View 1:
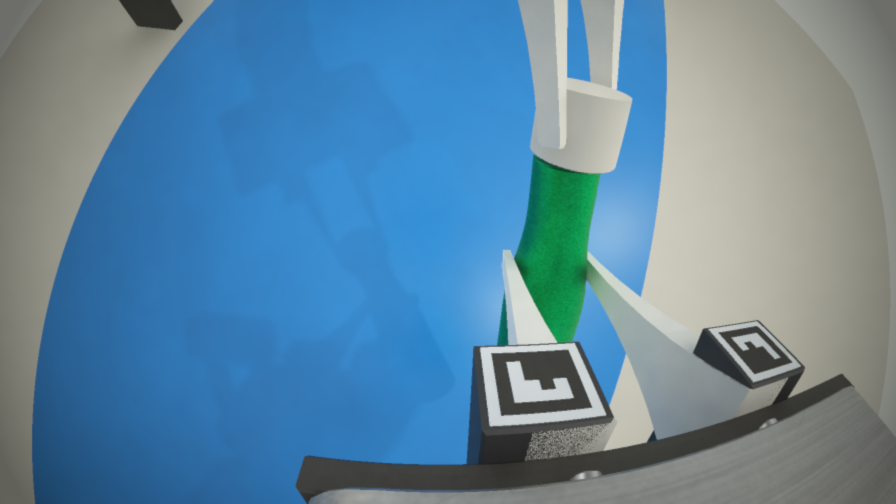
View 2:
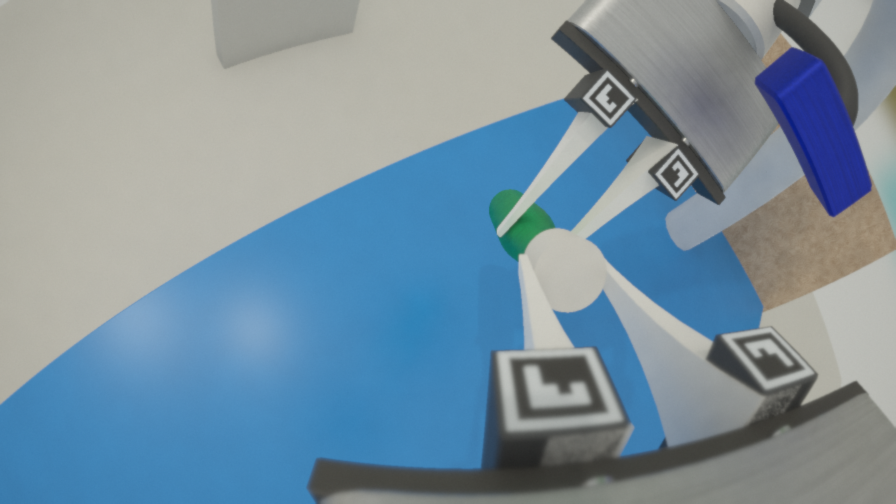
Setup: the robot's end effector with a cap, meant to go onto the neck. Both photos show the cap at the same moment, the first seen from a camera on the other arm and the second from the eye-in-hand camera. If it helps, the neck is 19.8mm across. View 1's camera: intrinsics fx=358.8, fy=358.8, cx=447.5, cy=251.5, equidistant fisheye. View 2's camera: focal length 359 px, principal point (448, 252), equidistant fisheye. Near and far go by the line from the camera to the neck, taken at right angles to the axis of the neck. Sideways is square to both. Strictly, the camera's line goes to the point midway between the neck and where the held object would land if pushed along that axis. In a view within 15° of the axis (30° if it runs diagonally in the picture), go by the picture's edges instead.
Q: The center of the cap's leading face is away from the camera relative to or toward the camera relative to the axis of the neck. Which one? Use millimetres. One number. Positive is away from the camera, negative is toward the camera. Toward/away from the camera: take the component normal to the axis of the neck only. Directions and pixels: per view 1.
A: -2.1

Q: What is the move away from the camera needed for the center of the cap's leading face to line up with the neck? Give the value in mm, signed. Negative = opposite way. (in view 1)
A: 2.1

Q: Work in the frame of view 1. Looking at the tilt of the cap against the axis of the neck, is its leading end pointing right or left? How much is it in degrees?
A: 4° left

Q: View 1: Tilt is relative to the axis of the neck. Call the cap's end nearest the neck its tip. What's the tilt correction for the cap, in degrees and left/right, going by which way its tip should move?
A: 4° right

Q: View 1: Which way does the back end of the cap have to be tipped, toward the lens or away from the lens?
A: Away from the lens

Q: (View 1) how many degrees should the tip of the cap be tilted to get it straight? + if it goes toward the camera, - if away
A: +3°
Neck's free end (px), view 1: (567, 159)
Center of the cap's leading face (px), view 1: (572, 154)
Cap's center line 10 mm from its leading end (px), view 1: (580, 120)
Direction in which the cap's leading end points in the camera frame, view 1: [-0.05, 0.80, 0.60]
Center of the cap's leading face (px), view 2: (555, 261)
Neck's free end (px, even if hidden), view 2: (550, 265)
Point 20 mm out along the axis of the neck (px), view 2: (565, 285)
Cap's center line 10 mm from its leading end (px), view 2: (563, 268)
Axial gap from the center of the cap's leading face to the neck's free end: 2.2 mm
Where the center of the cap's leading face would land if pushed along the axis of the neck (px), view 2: (554, 259)
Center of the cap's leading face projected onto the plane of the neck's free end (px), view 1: (571, 162)

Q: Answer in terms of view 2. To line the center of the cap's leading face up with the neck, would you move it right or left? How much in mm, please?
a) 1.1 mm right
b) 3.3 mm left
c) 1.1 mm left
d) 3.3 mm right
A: c

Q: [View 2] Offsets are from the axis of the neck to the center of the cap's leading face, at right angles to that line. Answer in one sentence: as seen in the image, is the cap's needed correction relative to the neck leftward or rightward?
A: Its needed correction is leftward.

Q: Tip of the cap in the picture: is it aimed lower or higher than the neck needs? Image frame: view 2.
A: lower
